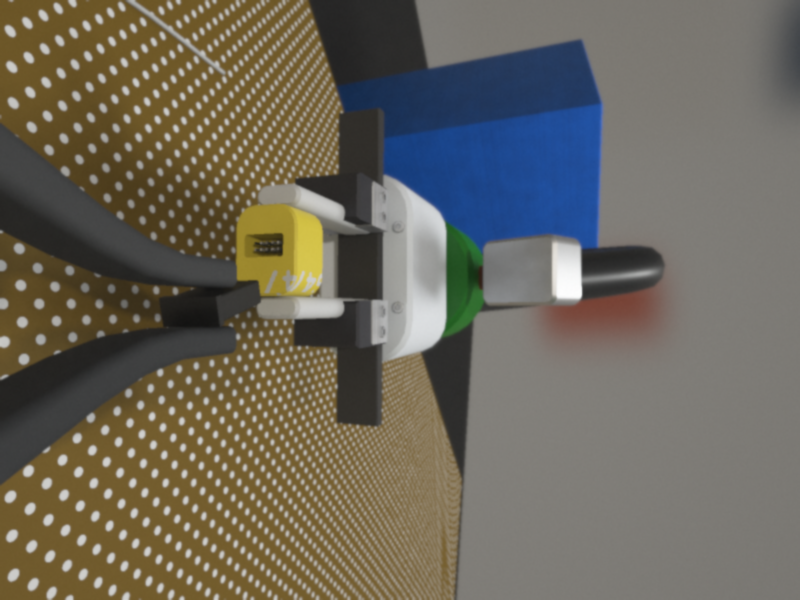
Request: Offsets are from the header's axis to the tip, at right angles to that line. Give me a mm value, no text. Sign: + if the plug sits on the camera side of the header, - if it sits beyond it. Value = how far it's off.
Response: 2.8
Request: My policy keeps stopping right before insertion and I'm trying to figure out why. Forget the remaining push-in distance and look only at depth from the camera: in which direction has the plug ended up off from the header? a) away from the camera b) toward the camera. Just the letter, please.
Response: b
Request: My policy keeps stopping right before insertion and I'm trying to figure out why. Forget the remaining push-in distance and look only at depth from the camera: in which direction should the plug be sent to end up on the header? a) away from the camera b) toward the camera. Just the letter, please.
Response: a
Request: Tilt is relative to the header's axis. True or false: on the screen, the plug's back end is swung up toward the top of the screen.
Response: False
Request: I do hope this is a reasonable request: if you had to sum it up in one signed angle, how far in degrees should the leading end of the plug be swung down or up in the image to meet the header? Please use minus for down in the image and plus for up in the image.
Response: -12°
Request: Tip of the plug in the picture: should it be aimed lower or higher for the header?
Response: lower
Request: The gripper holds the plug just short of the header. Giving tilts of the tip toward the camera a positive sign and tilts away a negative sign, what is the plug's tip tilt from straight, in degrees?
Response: -10°
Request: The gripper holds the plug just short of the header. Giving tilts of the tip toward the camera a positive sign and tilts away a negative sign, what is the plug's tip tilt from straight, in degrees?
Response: -10°
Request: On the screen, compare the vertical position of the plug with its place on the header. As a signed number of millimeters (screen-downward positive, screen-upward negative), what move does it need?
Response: -14.1 mm
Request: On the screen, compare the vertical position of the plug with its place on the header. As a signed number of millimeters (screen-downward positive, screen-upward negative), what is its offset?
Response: +14.1 mm
